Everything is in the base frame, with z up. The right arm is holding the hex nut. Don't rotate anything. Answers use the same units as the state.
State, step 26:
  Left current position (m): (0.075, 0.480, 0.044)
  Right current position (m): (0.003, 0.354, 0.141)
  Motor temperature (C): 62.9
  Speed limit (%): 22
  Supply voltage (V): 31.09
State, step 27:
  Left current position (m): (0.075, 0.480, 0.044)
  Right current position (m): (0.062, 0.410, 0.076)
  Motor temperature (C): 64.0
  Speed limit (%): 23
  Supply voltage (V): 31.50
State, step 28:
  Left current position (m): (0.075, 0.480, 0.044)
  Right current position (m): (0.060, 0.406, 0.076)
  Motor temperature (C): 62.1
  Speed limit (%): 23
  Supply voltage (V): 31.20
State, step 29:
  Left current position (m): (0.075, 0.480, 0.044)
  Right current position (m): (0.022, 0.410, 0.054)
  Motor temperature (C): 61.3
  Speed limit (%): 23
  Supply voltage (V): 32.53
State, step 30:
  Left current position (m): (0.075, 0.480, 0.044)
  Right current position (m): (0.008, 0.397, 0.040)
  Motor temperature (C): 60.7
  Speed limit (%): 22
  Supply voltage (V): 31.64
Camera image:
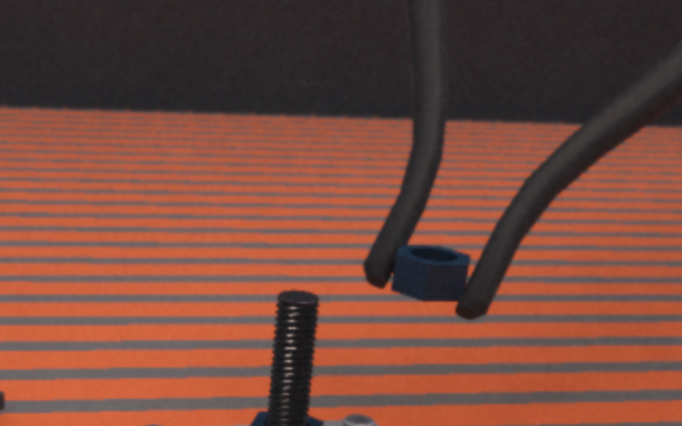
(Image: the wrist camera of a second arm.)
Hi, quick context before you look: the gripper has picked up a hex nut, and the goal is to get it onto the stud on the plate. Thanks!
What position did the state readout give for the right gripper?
(0.008, 0.397, 0.040)
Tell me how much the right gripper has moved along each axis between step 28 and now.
(-0.052, -0.009, -0.036)
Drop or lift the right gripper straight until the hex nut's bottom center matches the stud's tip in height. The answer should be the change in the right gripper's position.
(0.000, 0.000, -0.002)
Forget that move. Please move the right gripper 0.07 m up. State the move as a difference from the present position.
(0.000, 0.000, 0.070)
